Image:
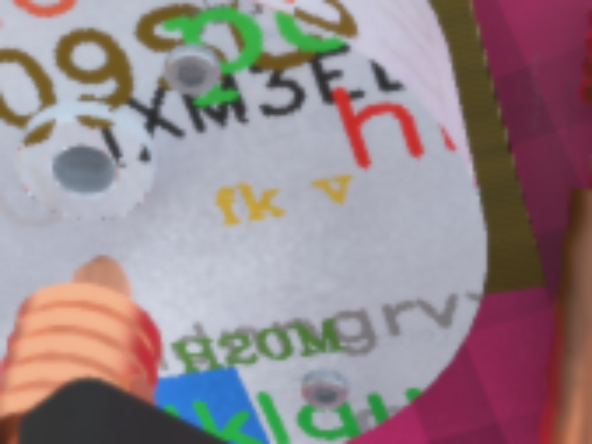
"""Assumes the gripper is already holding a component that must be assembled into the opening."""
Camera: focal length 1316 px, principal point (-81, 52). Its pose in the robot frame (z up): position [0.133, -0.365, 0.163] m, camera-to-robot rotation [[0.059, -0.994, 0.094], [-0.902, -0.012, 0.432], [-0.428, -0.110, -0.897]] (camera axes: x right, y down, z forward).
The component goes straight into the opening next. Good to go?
Not yet. Swing the component's tail end 5° to the right and 2° further from the camera, pivoting on its tip. Shift the component 2.8 mm to the left. Then push it straight in.
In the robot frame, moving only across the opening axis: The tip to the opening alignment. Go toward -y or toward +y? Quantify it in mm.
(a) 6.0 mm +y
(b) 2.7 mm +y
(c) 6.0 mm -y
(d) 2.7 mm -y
b
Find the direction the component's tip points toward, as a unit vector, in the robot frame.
[0.63, 0.10, -0.77]
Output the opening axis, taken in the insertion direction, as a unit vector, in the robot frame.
[0.67, 0.17, -0.73]
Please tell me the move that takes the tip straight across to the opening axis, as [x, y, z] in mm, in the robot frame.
[0.1, 2.7, 0.7]
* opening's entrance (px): (84, 172)
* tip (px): (105, 267)
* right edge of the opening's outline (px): (115, 176)
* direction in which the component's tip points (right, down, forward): [0.28, -0.54, 0.80]
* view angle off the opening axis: 41°
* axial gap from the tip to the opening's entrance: 11.4 mm
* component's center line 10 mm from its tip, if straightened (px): (94, 362)
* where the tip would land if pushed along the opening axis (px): (116, 175)
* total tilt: 6°
